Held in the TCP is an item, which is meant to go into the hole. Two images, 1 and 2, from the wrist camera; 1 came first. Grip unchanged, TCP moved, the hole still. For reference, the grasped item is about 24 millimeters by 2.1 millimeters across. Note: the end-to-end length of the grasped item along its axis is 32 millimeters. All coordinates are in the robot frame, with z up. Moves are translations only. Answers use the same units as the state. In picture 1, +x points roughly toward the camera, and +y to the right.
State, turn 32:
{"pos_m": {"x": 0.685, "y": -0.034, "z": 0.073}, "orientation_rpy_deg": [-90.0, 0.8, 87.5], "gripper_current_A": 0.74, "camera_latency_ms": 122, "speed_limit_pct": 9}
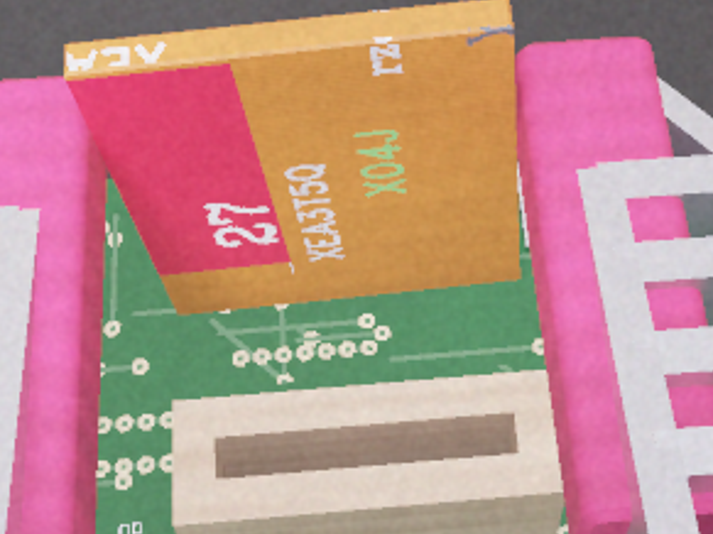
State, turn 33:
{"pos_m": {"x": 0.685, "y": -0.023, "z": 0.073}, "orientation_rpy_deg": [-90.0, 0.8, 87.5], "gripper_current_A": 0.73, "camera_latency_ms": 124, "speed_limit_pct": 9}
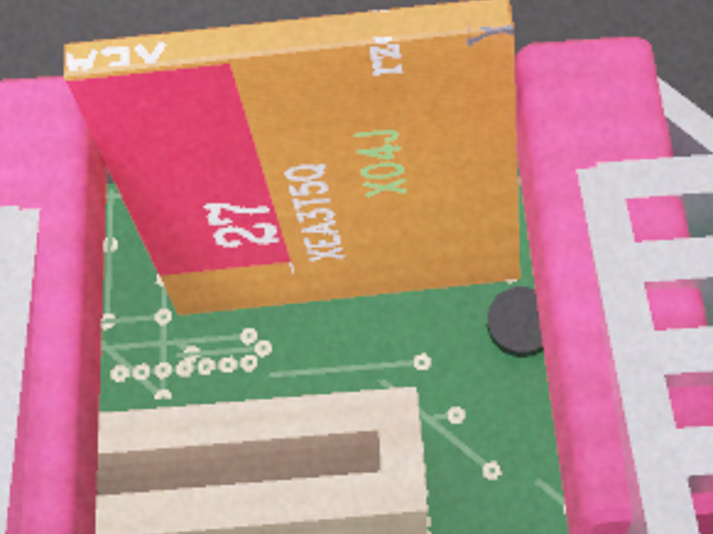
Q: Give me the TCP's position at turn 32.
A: {"x": 0.685, "y": -0.034, "z": 0.073}
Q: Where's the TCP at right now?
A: {"x": 0.685, "y": -0.023, "z": 0.073}
